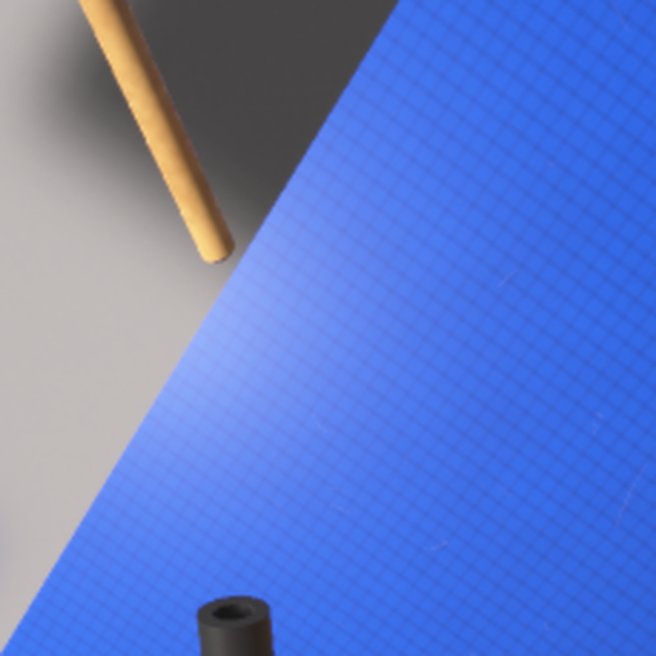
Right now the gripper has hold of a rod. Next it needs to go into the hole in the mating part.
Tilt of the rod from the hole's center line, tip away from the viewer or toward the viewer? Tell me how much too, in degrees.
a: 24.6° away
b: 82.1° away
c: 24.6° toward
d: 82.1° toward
a
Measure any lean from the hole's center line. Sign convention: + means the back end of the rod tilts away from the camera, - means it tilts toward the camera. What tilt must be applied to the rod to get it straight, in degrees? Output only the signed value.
+24.6
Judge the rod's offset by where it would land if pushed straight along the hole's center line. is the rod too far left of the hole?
no
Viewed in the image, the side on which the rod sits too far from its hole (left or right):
Right
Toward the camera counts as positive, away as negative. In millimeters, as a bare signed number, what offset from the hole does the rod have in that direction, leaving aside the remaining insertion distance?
-7
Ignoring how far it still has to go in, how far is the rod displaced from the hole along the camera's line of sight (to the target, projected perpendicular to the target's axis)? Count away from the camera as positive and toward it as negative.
+7 mm
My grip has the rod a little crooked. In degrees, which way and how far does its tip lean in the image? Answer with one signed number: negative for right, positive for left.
-18.4°
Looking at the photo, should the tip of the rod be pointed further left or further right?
It should be pointed further left.
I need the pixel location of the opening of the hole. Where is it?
(233, 611)
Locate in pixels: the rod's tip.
(221, 255)
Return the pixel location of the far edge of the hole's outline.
(232, 603)
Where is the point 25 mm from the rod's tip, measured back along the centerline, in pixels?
(116, 28)
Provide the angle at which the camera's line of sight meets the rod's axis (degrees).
62.3°
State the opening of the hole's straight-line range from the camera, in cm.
11.8 cm
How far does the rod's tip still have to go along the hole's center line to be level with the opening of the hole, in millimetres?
41 mm
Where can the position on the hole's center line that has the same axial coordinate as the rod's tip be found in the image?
(195, 263)
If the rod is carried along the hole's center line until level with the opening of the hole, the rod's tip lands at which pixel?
(253, 585)
